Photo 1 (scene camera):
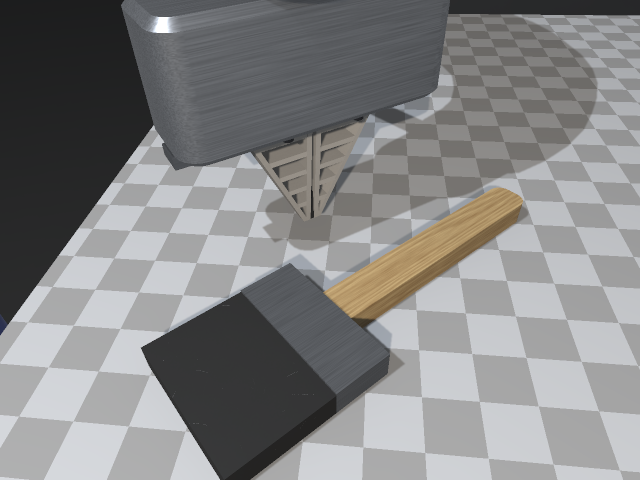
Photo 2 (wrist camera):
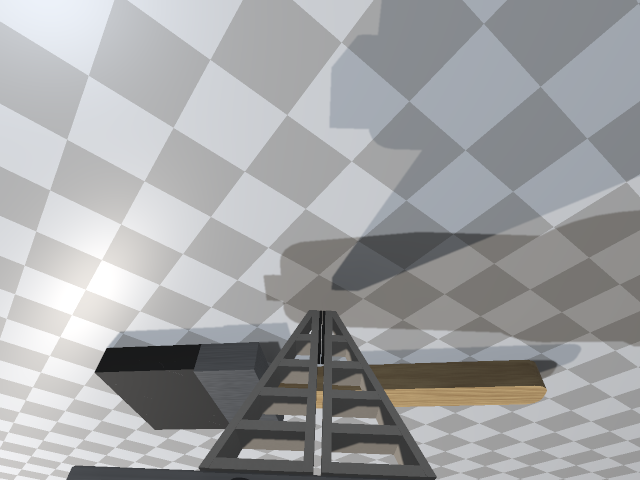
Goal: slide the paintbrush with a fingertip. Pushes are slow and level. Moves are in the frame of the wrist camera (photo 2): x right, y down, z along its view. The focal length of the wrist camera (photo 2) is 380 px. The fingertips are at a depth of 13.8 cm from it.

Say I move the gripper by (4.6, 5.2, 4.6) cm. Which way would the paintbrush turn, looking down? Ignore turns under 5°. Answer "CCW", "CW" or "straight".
CW
